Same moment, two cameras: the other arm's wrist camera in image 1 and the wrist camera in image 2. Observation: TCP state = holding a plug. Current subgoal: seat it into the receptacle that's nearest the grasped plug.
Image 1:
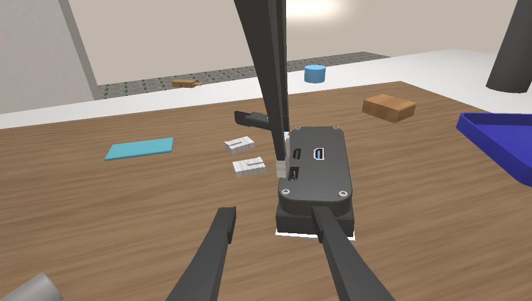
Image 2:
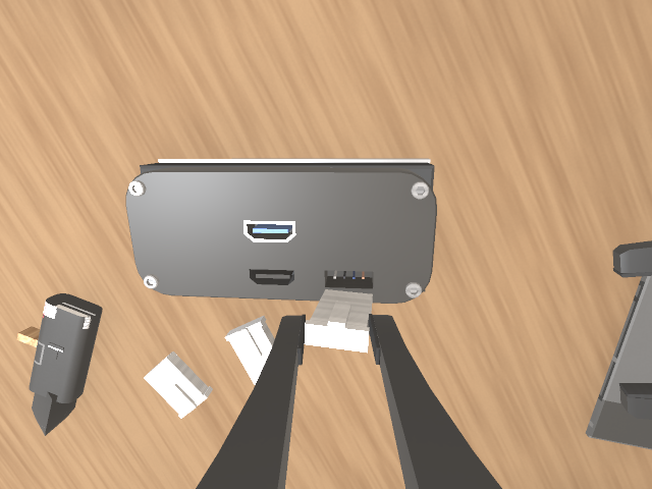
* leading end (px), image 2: (348, 299)
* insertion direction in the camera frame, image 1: [0.10, 0.87, 0.48]
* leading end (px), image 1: (283, 172)
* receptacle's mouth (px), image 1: (293, 173)
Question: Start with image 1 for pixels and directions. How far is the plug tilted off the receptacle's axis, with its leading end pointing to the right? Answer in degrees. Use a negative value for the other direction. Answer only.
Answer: -2
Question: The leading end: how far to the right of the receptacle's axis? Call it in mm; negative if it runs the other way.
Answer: -6
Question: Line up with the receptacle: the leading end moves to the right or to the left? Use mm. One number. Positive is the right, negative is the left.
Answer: 6
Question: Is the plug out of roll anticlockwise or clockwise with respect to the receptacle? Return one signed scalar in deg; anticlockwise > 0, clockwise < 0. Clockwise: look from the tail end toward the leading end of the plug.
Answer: -2
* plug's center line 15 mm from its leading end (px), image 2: (341, 321)
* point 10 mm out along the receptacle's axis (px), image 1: (292, 159)
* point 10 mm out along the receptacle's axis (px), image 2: (347, 293)
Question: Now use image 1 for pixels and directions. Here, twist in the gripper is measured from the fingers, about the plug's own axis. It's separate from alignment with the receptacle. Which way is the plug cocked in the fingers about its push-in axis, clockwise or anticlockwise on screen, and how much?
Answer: clockwise, 2°
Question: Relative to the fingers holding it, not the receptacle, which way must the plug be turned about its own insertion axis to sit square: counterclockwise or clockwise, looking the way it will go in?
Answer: Counterclockwise
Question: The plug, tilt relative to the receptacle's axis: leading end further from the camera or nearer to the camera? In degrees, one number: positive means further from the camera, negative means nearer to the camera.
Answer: -5
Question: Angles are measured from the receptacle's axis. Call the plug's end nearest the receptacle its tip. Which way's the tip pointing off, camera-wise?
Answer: Toward the camera.
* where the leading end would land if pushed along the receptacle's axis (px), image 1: (283, 173)
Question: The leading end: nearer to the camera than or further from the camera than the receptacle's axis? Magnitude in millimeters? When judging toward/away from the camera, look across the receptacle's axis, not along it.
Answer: further, 1 mm
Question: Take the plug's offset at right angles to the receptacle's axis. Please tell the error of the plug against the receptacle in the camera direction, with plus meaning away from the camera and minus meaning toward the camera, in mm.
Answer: +1 mm
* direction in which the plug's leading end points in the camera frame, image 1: [0.06, 0.92, 0.40]
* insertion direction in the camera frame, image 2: [0.09, -0.27, 0.96]
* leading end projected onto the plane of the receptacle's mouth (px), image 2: (348, 298)
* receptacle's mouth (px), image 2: (348, 279)
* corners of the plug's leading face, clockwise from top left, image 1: (281, 166), (289, 166), (285, 178), (276, 177)
